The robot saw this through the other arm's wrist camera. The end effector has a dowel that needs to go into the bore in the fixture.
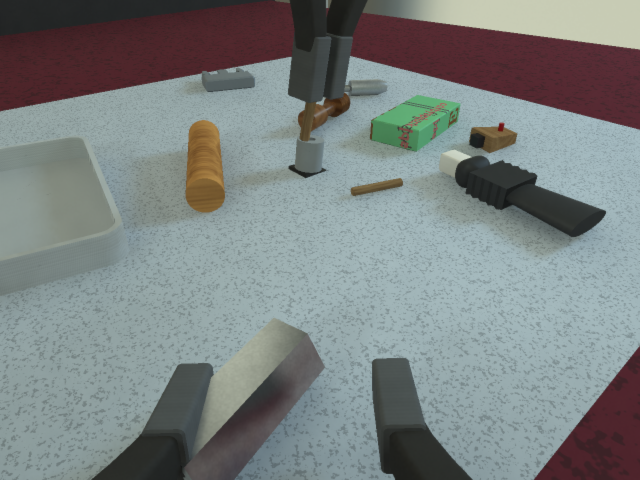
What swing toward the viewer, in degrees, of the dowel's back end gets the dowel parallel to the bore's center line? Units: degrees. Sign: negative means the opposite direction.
-4

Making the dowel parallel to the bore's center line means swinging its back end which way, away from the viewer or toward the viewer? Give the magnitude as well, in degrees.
4° away

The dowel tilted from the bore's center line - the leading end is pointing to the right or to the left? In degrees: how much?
5° left

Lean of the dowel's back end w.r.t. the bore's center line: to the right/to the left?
right

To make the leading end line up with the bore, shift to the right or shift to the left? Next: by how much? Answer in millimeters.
3.2 mm right

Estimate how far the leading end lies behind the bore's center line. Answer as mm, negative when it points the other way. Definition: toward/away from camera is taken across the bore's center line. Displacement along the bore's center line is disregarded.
-45.0

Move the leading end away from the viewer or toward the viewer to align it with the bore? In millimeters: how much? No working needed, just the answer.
45.0 mm away

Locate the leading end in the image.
(304, 139)

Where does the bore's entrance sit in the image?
(310, 138)

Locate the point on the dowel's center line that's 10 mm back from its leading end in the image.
(308, 118)

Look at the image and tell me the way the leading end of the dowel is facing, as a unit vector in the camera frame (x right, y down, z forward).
[-0.19, 0.82, 0.54]

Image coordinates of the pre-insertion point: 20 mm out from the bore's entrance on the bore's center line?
(314, 101)

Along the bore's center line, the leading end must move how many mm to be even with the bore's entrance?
13.0 mm

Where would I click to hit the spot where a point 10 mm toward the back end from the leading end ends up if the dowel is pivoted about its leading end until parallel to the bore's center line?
(306, 117)

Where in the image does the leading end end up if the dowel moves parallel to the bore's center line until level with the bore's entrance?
(301, 167)
